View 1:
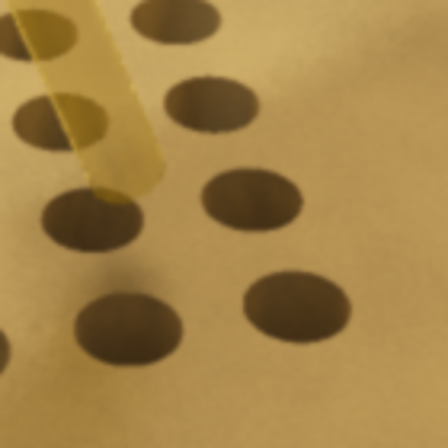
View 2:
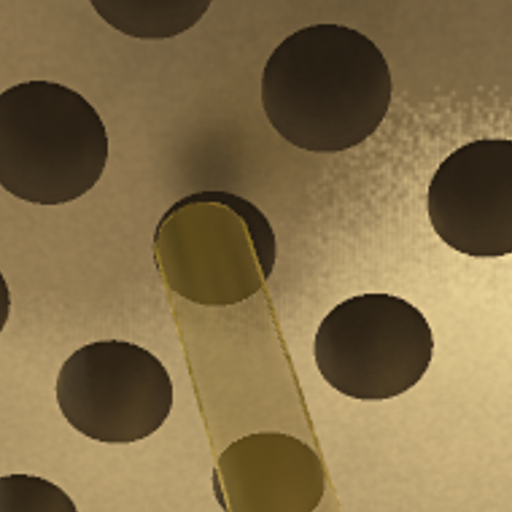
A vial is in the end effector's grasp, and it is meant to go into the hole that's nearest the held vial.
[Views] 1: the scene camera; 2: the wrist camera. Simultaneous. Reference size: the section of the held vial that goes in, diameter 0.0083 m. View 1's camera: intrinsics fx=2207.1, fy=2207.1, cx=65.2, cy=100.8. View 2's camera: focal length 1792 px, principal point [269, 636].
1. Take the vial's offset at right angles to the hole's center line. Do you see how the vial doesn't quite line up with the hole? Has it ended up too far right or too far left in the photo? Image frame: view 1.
It's ended up too far right.
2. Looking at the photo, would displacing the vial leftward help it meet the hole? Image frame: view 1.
Yes
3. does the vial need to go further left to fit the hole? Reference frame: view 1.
yes
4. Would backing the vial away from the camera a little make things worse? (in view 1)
No
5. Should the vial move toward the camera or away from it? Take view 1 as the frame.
away
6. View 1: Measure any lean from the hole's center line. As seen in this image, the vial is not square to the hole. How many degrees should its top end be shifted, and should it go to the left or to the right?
20 degrees, to the right
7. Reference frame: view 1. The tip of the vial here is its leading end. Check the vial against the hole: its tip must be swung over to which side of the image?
Left
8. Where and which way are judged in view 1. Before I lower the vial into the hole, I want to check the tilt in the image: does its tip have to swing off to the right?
No
